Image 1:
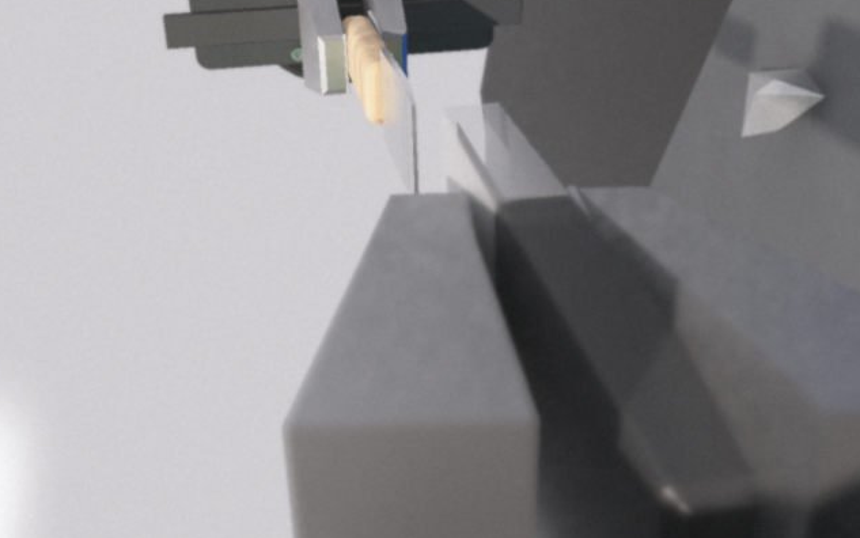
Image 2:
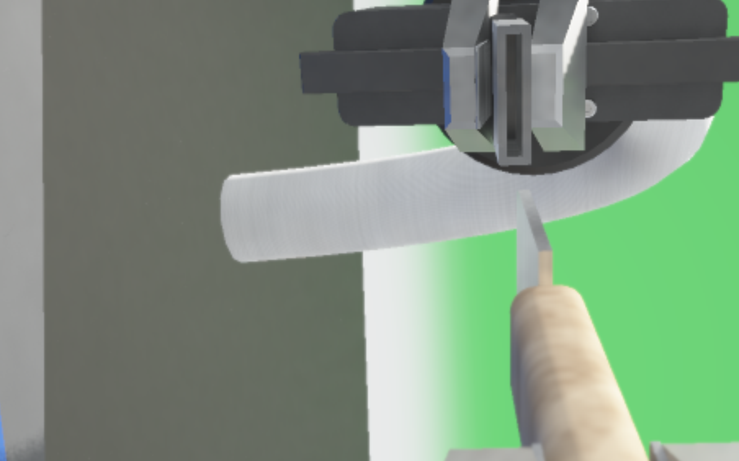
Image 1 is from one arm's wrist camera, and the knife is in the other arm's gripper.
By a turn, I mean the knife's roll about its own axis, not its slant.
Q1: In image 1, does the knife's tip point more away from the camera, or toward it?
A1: toward
